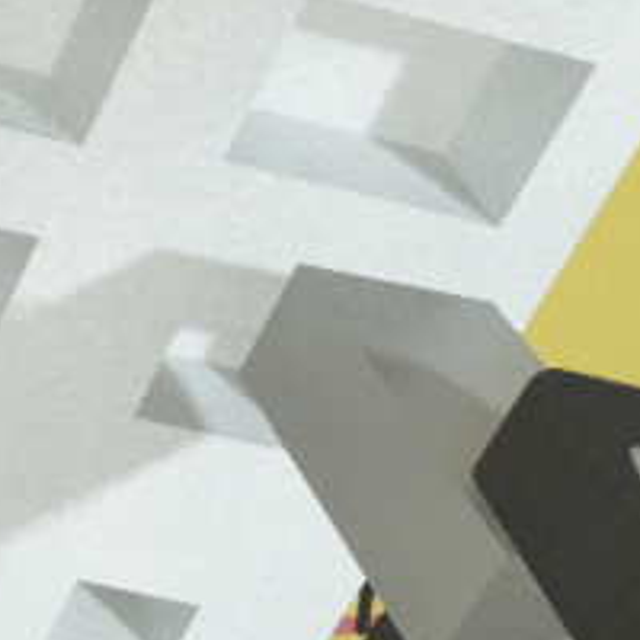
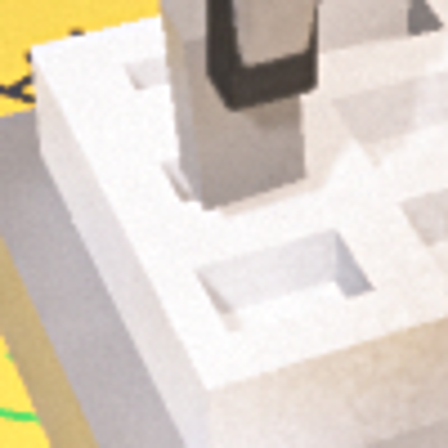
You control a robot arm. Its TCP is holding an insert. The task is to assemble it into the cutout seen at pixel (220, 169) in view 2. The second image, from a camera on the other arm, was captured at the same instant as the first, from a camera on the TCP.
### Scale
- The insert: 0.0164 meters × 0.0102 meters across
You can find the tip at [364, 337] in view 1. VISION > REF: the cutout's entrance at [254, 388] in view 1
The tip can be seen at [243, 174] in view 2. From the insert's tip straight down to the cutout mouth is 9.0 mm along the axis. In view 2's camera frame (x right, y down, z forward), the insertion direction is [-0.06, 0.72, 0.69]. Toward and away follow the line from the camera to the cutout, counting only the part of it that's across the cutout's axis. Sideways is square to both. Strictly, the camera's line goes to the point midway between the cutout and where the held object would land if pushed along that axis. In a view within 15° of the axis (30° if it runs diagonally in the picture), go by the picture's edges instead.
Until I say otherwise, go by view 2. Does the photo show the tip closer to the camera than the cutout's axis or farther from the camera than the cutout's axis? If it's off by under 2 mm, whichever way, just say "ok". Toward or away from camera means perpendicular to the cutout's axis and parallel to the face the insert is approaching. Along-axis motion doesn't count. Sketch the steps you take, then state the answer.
View 2: tip at [243, 174], cutout at [220, 169]
View 1: tip at [364, 337], cutout at [254, 388]
Let g be the gap along the axis, d the offset away from view 2's camera, and s the offset to the right in view 2
s ≈ 3.5 mm
In view 2 it looks -0.8 mm out along the axis: 0.74 g + 0.68 d = -0.8
In view 1 it looks 8.7 mm across the axis (right is positive): -0.92 d - 0.39 s = 8.7
Solving: g = 9.0 mm, d = -10.9 mm
Answer: Closer
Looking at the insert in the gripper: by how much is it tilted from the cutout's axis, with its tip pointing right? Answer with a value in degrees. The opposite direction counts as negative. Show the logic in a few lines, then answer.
Tip at [243, 174]
10 mm back along its center line: [238, 125]
If it were straight, that would be at [242, 124]
The difference has a component of 4.2 px left
At about 6.85 px/mm, that's 4.2 / 6.85 = 0.6 mm
Its back end leans asin(0.6 / 10) = 3° that way, so its tip points right
Answer: +3
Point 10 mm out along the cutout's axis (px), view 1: [292, 462]
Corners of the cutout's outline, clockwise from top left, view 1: [187, 313], [377, 358], [318, 458], [132, 417]
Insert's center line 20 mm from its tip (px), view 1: [483, 502]
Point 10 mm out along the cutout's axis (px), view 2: [219, 121]
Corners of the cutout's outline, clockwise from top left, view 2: [158, 161], [257, 135], [282, 176], [181, 204]
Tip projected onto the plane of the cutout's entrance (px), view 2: [243, 217]
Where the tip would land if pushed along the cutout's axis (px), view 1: [325, 274]
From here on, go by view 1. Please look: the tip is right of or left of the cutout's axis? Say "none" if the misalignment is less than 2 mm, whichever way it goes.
Right
